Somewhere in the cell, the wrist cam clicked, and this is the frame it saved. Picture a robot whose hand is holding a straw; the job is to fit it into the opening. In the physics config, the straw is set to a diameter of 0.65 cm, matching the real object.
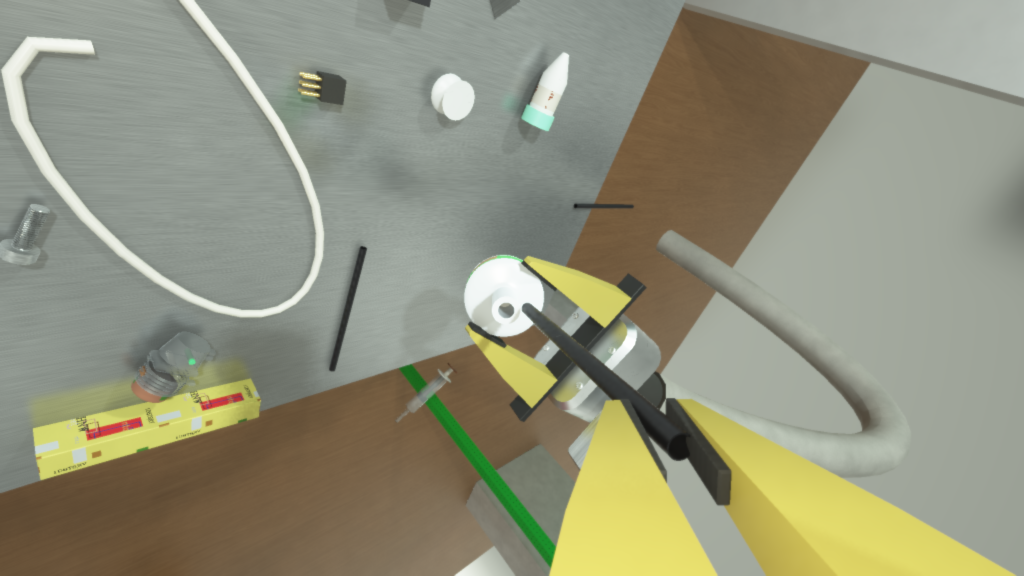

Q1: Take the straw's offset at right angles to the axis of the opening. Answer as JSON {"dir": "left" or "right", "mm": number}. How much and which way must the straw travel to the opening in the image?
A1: {"dir": "left", "mm": 11}
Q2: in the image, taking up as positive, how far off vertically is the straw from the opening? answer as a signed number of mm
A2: +1 mm
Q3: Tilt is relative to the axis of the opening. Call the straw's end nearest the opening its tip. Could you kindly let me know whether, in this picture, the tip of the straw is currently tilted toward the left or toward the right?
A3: The tip is tilted toward the left.
